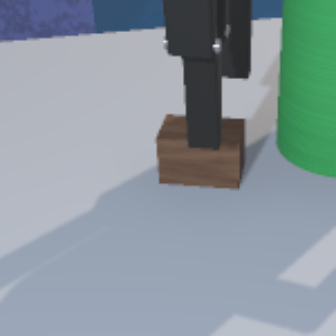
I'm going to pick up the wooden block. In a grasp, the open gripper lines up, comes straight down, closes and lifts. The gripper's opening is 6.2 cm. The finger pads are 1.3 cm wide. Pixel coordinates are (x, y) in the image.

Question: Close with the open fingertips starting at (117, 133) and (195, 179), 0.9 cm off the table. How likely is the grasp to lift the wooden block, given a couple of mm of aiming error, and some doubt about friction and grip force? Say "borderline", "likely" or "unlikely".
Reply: unlikely
